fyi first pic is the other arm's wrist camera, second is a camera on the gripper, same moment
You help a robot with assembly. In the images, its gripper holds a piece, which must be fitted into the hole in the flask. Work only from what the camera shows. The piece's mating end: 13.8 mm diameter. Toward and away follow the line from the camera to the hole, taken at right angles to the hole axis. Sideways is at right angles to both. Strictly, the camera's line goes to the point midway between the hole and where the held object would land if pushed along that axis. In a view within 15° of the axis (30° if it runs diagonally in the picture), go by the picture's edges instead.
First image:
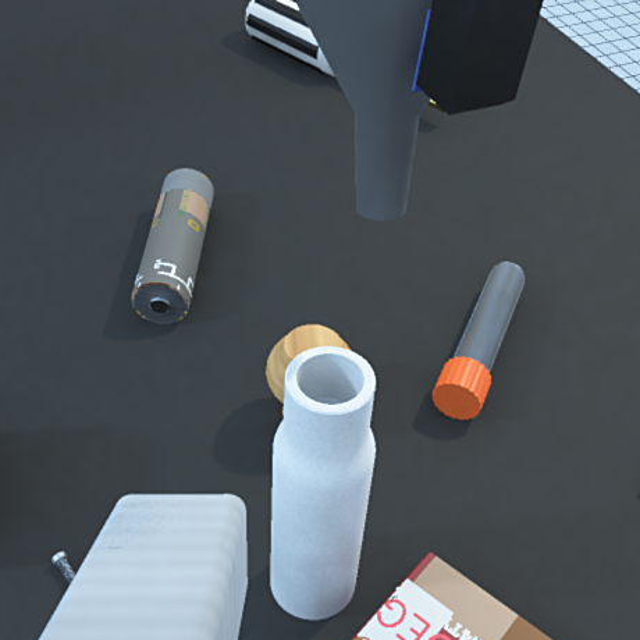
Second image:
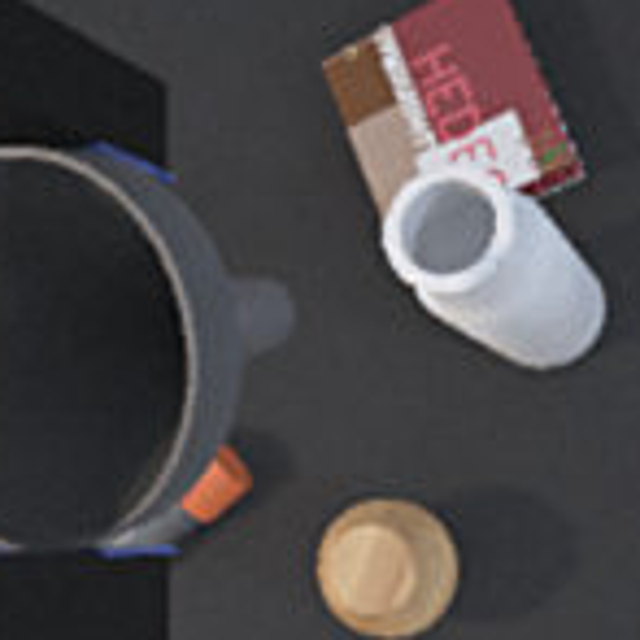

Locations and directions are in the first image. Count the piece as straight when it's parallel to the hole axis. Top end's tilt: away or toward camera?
away

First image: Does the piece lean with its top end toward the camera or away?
away

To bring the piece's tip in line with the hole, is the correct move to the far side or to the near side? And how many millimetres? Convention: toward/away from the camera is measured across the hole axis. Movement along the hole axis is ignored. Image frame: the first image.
near side, 25.5 mm

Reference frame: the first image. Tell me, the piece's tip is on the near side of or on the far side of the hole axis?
far side

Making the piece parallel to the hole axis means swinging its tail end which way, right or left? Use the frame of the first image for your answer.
right

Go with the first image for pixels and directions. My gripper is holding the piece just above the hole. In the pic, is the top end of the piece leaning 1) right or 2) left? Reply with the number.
2

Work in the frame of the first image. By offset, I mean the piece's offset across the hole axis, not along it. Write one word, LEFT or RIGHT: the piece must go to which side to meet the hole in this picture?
LEFT

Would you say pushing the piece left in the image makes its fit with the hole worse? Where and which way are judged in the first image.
No
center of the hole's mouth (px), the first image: [330, 378]
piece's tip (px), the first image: [380, 210]
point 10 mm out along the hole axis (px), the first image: [333, 348]
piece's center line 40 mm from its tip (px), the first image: [392, 27]
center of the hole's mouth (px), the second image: [447, 227]
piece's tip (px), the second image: [259, 314]
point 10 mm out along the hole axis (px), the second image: [431, 214]
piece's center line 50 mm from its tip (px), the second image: [65, 348]
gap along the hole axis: 29.4 mm
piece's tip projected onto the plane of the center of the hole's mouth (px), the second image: [324, 339]
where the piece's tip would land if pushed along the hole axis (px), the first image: [369, 304]
